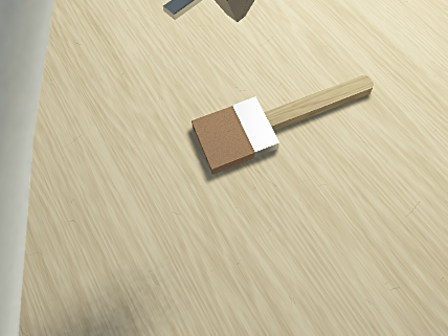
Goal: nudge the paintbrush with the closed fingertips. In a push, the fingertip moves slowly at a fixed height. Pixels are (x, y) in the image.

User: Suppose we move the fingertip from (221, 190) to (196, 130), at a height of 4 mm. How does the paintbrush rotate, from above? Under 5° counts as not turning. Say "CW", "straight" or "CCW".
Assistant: CW
